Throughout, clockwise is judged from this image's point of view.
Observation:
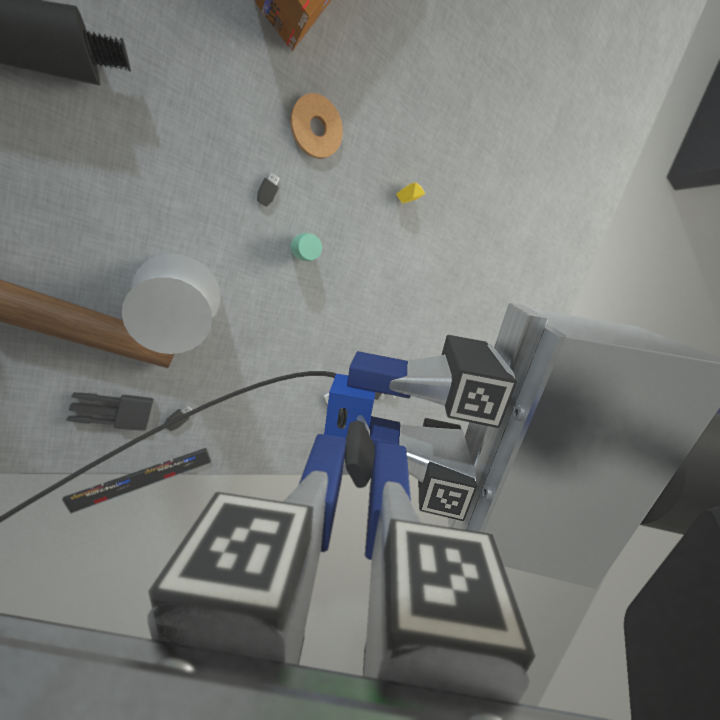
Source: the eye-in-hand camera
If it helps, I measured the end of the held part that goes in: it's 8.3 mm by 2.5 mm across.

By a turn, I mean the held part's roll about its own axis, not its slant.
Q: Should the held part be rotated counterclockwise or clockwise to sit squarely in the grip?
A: Clockwise
